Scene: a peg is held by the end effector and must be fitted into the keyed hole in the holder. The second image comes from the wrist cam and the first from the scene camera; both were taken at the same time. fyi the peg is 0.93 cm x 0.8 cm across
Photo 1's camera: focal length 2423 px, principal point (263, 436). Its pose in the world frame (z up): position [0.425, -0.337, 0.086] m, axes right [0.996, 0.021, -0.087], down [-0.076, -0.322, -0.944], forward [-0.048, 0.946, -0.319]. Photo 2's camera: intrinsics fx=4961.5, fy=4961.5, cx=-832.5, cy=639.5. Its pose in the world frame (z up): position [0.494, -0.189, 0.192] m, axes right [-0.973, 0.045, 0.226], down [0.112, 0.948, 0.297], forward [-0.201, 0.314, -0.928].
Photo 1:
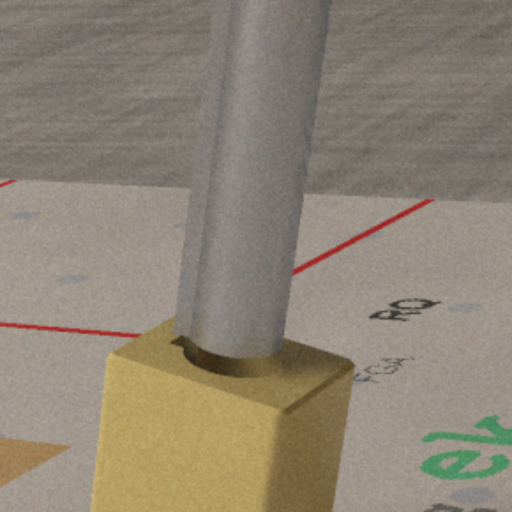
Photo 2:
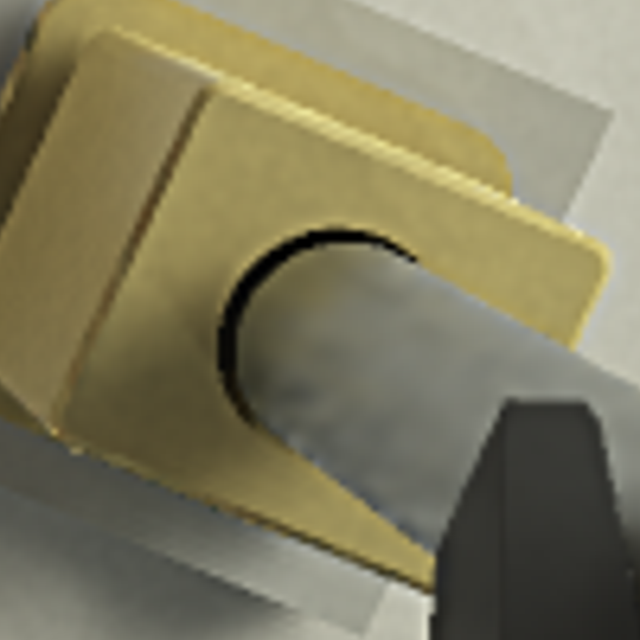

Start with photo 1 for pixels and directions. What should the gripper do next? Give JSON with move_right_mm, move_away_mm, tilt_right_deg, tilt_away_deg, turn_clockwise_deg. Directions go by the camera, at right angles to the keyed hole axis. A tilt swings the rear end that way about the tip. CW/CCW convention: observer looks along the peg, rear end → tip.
{"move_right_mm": 0.0, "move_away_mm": 0.0, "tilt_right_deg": 0, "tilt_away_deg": 0, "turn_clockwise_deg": 22}
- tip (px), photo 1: (235, 339)
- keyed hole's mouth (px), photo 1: (233, 356)
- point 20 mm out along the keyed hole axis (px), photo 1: (263, 133)
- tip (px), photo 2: (343, 349)
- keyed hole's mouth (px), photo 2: (332, 343)
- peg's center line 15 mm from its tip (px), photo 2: (446, 417)
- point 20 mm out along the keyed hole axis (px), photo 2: (472, 435)
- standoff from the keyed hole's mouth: 2 mm
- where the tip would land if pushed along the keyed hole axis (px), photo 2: (332, 342)
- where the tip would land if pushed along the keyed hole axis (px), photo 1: (233, 356)
